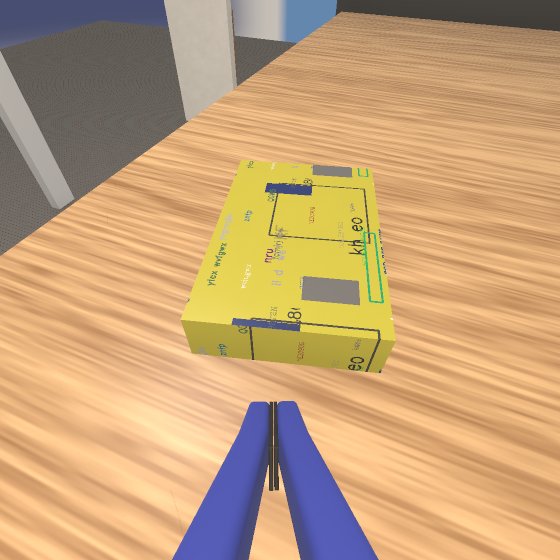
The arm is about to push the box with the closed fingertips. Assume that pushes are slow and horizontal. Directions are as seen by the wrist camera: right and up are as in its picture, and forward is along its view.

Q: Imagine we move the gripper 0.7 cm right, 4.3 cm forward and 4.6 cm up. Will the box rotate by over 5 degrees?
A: No

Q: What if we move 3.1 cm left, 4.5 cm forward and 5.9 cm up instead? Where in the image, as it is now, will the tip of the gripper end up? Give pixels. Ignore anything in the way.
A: [212, 261]

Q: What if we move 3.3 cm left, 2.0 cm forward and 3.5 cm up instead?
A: [196, 315]
